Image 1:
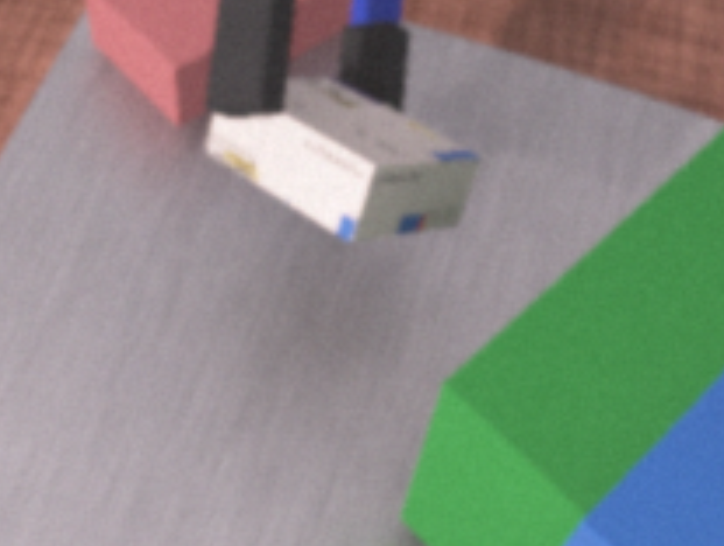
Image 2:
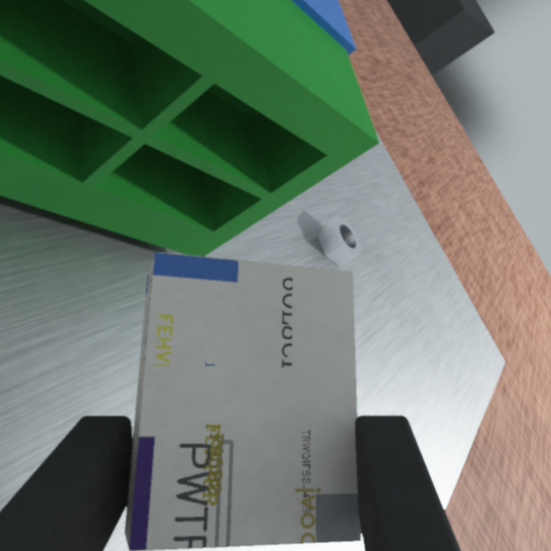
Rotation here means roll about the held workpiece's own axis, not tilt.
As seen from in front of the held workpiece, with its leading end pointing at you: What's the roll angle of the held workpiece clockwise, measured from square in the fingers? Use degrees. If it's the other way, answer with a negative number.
-20
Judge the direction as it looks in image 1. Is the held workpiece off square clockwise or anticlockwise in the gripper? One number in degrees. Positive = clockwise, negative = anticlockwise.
-20
